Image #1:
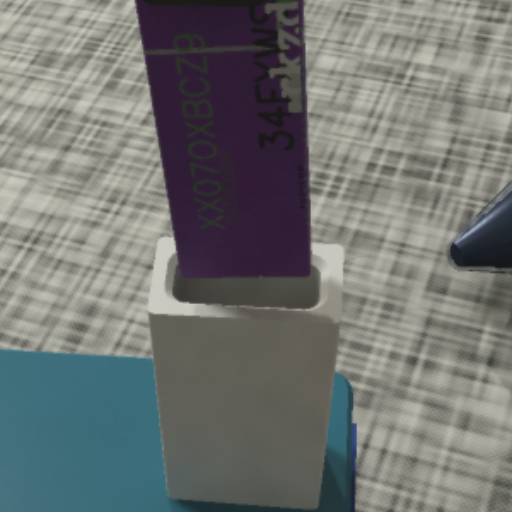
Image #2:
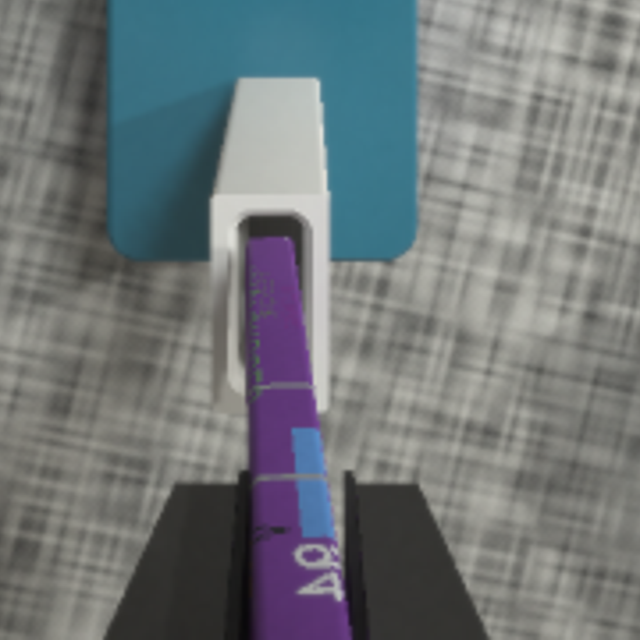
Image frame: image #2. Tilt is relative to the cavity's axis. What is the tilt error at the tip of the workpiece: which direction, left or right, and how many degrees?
Left, 3°
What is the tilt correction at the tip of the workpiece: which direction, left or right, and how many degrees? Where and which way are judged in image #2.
Right, 3°
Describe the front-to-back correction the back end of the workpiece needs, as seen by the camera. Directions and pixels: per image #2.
Leaning away from the camera
